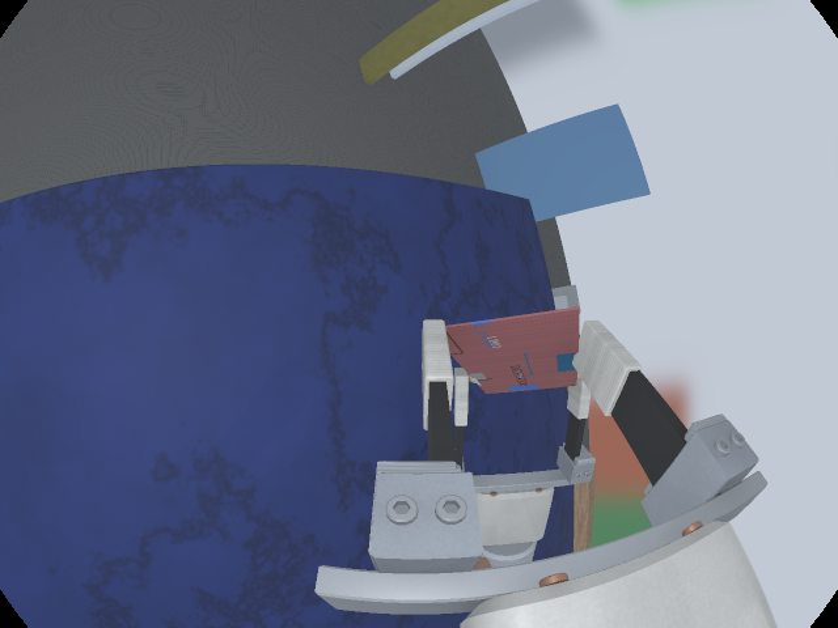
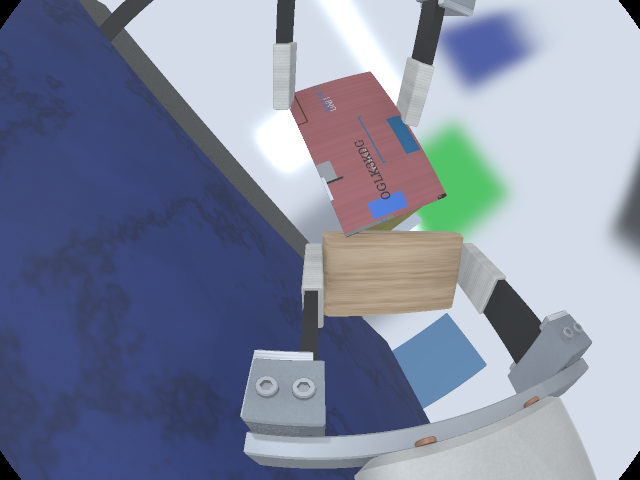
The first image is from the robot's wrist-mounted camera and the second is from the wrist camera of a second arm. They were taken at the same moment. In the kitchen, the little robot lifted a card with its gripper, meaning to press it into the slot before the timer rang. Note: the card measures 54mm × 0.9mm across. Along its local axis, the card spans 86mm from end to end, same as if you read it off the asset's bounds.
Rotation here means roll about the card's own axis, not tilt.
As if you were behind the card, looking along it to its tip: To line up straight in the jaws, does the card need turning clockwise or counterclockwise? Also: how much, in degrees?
Counterclockwise, 6 deg
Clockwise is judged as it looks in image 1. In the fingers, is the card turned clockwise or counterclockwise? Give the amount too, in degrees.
Clockwise, 6 deg
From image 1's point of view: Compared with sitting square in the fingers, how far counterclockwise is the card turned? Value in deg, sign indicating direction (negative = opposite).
-6
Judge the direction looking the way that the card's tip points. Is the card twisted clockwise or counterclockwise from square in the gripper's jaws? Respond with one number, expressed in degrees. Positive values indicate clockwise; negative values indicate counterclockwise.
6
